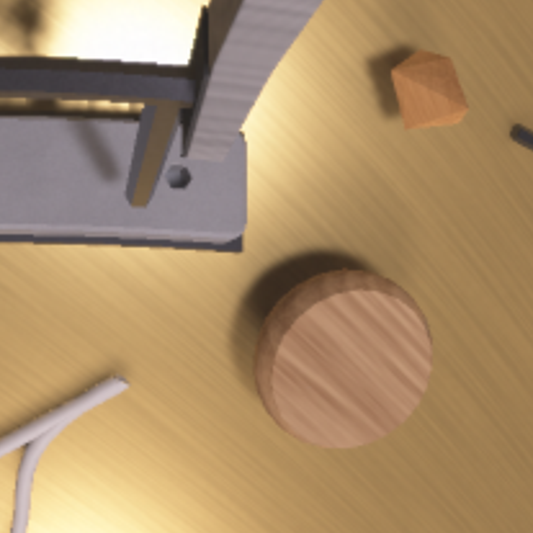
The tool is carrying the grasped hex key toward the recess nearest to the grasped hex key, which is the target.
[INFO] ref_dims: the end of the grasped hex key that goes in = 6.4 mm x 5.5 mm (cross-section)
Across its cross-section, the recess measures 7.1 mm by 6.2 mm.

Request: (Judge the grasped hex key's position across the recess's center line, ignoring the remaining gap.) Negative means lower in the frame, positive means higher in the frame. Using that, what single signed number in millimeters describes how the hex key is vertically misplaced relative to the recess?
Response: -9.7 mm
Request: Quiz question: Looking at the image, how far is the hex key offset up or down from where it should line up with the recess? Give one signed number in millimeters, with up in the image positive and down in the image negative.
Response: -9.7 mm
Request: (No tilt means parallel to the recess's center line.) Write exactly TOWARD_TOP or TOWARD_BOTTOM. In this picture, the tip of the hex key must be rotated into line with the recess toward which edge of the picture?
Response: TOWARD_TOP
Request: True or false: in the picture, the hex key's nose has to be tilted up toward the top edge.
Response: True
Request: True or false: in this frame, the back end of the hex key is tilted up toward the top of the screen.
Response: True
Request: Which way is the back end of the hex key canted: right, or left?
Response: It's canted left.
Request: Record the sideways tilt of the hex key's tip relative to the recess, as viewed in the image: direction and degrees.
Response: Right, 6°
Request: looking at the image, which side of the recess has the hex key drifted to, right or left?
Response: left
